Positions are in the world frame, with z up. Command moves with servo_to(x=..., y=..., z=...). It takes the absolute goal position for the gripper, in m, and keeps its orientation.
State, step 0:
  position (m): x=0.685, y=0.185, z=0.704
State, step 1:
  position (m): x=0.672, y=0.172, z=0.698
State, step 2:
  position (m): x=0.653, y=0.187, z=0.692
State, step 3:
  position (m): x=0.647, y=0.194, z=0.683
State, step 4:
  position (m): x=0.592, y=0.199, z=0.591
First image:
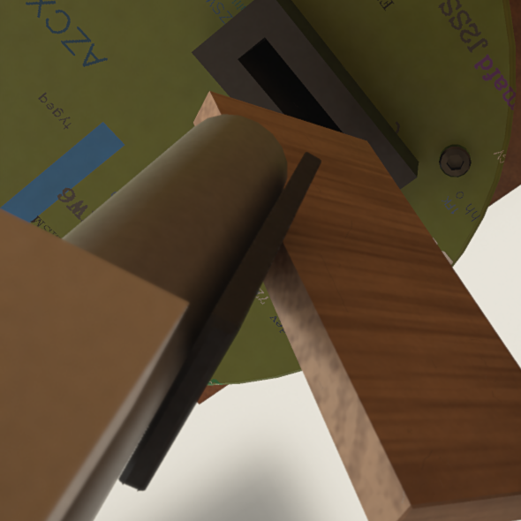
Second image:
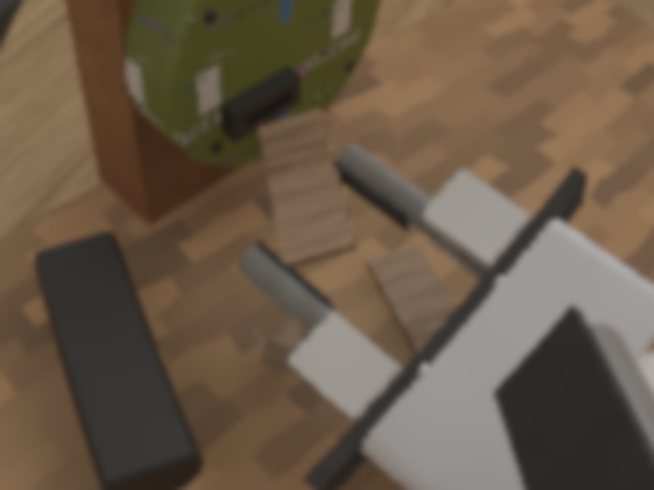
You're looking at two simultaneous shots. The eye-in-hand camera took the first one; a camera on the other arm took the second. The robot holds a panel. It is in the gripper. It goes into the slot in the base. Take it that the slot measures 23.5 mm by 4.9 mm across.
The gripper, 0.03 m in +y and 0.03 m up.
servo_to(x=0.592, y=0.229, z=0.621)
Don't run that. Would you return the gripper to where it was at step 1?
servo_to(x=0.672, y=0.172, z=0.698)
